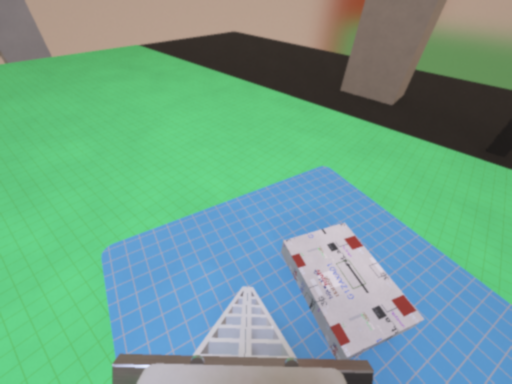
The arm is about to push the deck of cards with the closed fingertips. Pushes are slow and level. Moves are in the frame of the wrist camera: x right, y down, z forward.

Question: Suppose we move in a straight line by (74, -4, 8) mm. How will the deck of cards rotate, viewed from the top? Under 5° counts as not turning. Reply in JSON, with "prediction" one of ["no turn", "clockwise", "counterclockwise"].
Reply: {"prediction": "no turn"}

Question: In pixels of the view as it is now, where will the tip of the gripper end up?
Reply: (350, 280)

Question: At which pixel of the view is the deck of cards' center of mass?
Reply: (342, 280)
